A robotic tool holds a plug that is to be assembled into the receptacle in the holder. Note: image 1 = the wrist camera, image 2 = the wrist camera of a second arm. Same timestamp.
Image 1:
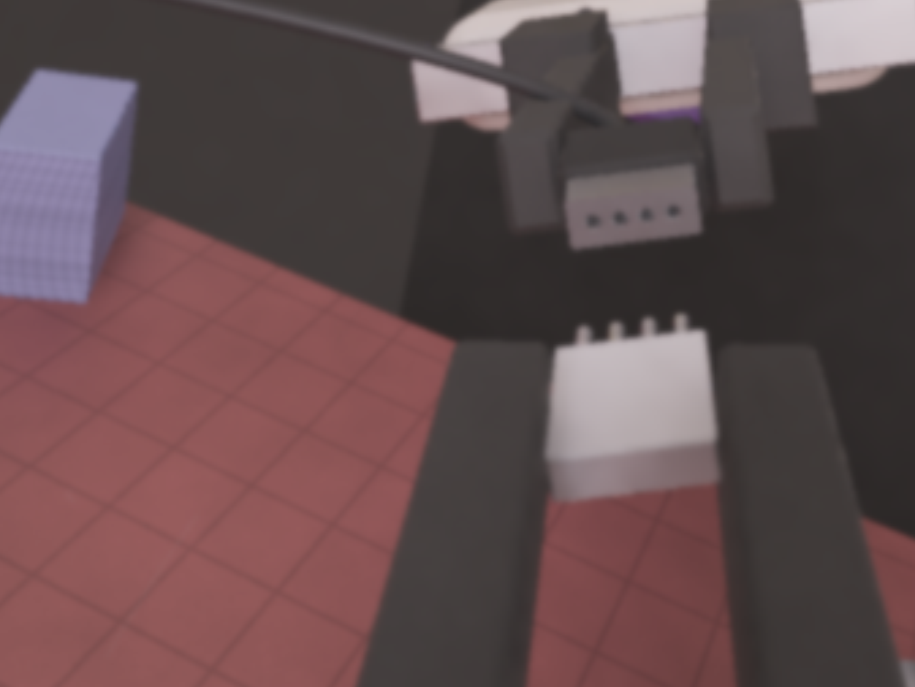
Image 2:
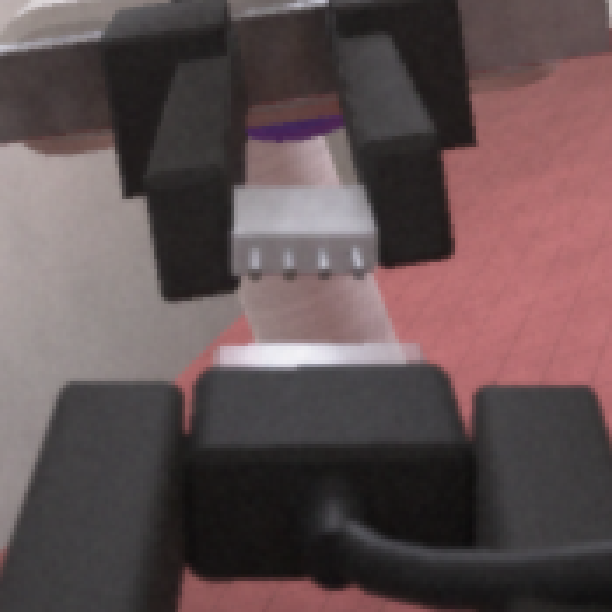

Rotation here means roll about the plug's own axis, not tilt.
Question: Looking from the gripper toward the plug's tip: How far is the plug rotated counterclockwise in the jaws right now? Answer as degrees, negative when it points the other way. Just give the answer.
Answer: 8

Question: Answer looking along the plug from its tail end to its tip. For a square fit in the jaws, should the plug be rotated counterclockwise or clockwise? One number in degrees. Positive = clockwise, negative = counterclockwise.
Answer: 8

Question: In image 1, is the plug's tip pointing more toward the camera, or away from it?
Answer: away

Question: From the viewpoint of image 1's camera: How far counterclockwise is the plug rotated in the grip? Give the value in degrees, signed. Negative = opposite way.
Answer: 8

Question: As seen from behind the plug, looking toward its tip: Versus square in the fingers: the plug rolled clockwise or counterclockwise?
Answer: counterclockwise
